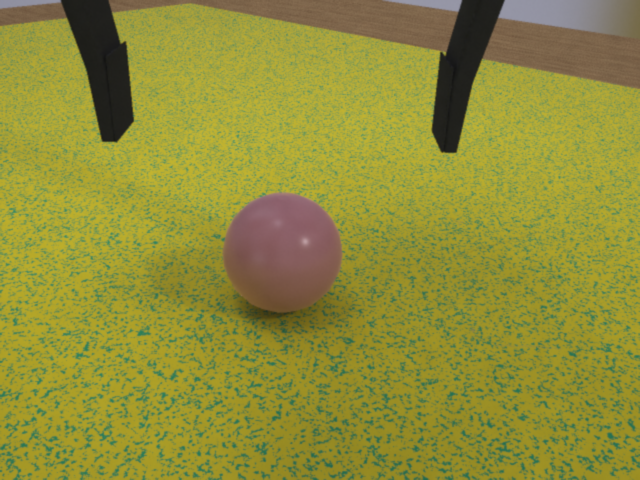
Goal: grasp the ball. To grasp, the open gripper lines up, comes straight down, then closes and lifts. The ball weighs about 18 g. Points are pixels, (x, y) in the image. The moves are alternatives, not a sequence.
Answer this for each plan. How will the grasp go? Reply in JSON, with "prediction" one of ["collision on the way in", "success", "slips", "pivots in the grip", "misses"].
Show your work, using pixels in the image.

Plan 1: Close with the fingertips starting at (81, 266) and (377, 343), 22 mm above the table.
Way in: clear.
Between the pads: nothing. They close 10 mm to the side of it.
Answer: {"prediction": "misses"}

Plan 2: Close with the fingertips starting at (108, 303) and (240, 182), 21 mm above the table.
Way in: clear.
Between the pads: nothing. They close 5 mm to the side of it.
Answer: {"prediction": "misses"}

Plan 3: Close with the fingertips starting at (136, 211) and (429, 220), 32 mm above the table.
Way in: clear.
The fingers overlap it by 7 mm from their tips.
They meet a corner or a slope.
That's too steep for friction to hold.
Answer: {"prediction": "slips"}
